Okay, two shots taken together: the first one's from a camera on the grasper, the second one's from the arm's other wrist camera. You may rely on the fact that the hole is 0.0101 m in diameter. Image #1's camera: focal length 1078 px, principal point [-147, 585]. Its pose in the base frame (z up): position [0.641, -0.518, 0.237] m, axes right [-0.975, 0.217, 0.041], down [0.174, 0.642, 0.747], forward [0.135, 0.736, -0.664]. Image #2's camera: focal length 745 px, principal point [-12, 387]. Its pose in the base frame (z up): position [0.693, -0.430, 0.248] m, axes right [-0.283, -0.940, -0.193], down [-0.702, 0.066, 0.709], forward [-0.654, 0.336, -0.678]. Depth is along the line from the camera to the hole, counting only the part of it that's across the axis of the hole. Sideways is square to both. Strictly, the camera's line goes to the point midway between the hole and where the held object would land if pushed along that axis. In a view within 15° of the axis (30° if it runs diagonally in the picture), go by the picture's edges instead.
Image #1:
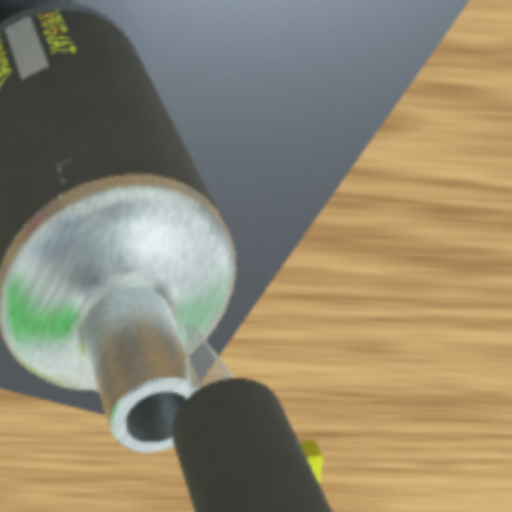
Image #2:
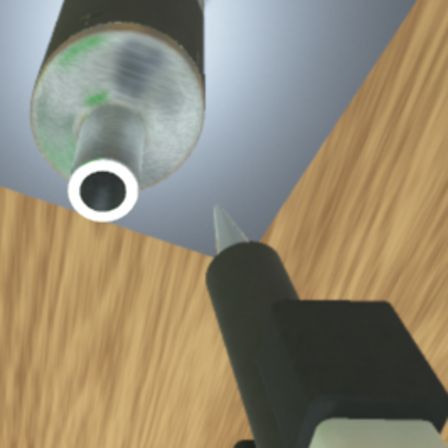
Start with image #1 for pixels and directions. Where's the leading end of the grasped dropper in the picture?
[188, 328]

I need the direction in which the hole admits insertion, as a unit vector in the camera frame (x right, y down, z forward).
[-0.04, -0.75, 0.66]

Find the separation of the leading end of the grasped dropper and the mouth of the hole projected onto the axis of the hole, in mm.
8.7

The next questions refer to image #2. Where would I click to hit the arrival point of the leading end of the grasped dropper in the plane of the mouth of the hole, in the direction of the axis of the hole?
[216, 183]

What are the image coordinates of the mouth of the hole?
[102, 191]

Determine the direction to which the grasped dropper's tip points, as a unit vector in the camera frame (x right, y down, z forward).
[0.06, -0.64, 0.76]

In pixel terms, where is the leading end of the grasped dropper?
[217, 207]

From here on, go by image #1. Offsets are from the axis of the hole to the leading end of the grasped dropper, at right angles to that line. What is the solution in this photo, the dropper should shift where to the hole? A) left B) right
A

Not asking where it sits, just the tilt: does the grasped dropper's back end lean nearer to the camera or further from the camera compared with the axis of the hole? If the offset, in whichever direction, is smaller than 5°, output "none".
nearer

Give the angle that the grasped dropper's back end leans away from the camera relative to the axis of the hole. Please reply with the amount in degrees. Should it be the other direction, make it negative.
-10

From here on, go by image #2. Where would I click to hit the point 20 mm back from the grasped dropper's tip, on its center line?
[238, 261]

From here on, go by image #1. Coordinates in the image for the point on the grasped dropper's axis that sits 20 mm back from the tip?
[219, 407]

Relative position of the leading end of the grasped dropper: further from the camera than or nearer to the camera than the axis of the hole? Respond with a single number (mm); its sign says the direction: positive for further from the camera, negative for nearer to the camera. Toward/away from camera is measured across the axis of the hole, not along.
-21.0

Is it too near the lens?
Yes

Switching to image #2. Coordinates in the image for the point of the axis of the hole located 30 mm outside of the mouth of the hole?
[87, 280]

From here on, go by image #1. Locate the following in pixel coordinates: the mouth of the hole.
[158, 417]

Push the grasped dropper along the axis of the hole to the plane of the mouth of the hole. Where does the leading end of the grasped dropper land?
[172, 291]

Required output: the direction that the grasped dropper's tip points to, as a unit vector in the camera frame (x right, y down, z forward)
[0.06, -0.64, 0.76]

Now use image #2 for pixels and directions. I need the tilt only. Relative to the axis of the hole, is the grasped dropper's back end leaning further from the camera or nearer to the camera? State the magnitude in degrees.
5° nearer

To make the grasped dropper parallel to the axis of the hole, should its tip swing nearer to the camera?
yes
